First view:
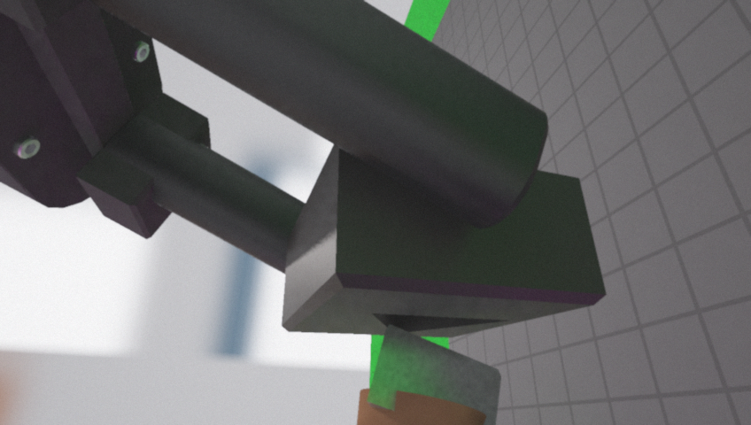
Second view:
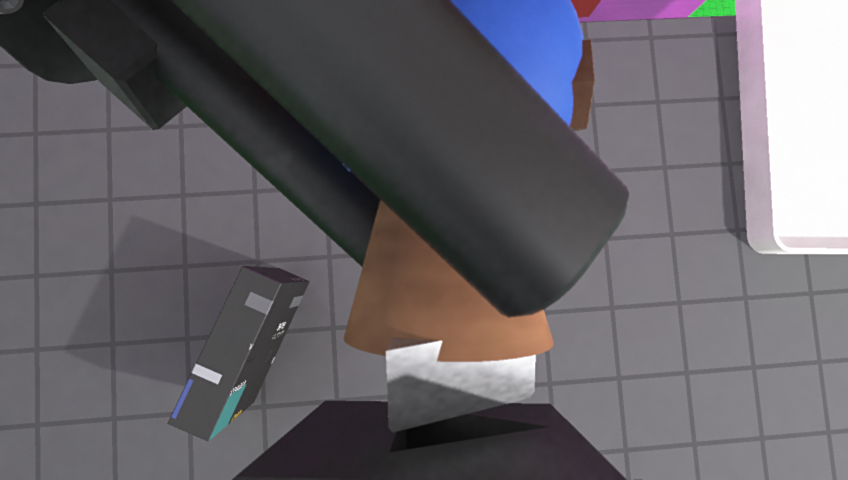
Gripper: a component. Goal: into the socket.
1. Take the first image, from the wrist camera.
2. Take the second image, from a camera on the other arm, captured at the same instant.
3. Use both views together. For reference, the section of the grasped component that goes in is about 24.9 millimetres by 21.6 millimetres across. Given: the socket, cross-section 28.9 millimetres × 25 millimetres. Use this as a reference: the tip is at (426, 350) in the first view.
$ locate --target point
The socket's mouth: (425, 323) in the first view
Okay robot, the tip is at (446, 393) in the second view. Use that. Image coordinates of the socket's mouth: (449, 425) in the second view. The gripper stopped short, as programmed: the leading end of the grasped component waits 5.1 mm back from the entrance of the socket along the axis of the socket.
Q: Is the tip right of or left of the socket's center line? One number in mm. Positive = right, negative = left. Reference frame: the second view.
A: -0.5
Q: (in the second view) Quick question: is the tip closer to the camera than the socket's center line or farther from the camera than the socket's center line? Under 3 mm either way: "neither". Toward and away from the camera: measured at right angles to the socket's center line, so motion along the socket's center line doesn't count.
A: neither
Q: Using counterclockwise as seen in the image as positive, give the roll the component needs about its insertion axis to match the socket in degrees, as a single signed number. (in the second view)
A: 5.1
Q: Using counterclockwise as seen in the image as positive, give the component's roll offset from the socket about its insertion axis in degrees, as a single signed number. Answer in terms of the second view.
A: -5.1
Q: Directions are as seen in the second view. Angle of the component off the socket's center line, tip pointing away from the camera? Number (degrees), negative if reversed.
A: 17.4
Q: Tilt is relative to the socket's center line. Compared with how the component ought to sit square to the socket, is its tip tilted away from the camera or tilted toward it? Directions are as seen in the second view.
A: Away from the camera
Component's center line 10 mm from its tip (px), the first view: (414, 404)
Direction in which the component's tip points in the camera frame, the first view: [0.27, -0.83, 0.48]
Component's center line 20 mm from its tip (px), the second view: (445, 277)
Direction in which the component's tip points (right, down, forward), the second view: [0.02, 0.98, 0.18]
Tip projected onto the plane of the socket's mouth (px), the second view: (446, 425)
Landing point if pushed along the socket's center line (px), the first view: (424, 323)
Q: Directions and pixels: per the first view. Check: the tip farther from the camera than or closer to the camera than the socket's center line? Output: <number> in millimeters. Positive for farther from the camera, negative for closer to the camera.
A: -0.6
